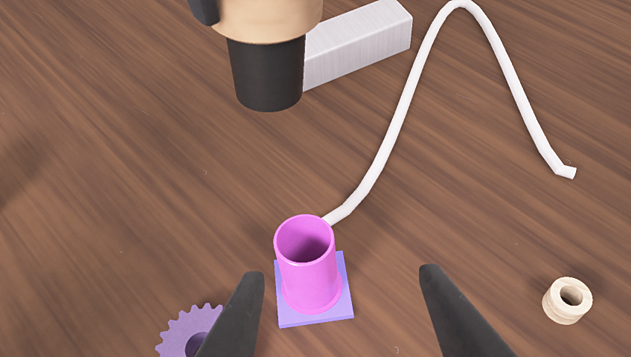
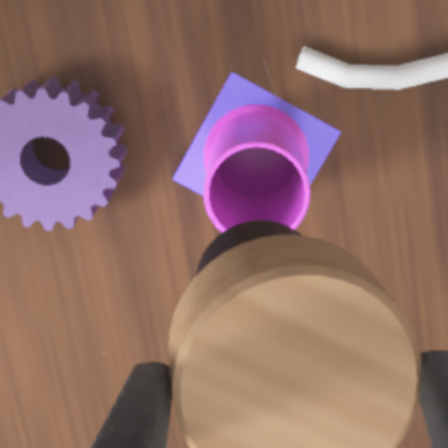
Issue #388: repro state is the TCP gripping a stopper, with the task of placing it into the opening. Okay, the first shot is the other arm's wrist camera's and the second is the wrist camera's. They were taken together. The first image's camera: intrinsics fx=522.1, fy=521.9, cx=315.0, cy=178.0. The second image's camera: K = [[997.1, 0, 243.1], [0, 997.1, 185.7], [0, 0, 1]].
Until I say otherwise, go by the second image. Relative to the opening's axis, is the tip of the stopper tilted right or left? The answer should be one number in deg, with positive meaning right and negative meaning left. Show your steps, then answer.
Tip at (258, 280)
30 mm back along its center line: (284, 349)
If it were straight, that would be at (259, 351)
The difference has a component of 25.2 px right
At about 6.94 px/mm, that's 25.2 / 6.94 = 3.6 mm
Its tail end leans asin(3.6 / 30) = 7° that way, so its tip points left
Answer: -7
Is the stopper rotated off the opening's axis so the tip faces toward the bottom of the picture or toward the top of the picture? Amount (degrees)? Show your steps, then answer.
Tip at (258, 280)
30 mm back along its center line: (284, 349)
If it were straight, that would be at (259, 351)
The difference has a component of 1.5 px toward the top of the picture
At about 6.45 px/mm, that's 1.5 / 6.45 = 0.2 mm
Its tail end leans asin(0.2 / 30) = 0° that way
Answer: 0°
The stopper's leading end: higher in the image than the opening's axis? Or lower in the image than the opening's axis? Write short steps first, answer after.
Tip at (258, 280), opening at (256, 194)
Gap along the axis ≈ 82.1 mm
Pushed straight in, it lands at (257, 170)
Its miss has a component of 23.3 px toward the top of the picture
Scale that way ≈ 3.82 px/mm
Offset = 23.3 / 3.82 = 6.1 mm
Answer: higher
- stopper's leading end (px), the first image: (269, 91)
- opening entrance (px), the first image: (303, 238)
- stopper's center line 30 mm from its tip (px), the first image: (264, 6)
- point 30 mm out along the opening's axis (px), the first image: (296, 198)
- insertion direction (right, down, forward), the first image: [0.08, 0.63, 0.77]
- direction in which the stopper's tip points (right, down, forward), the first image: [-0.02, 0.69, 0.72]
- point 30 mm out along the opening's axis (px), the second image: (257, 227)
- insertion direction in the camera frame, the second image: [0.01, -0.25, 0.97]
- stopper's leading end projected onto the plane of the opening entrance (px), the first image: (296, 229)
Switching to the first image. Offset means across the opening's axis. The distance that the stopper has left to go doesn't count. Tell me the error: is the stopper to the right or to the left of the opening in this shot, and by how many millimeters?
To the left, 2.6 millimeters
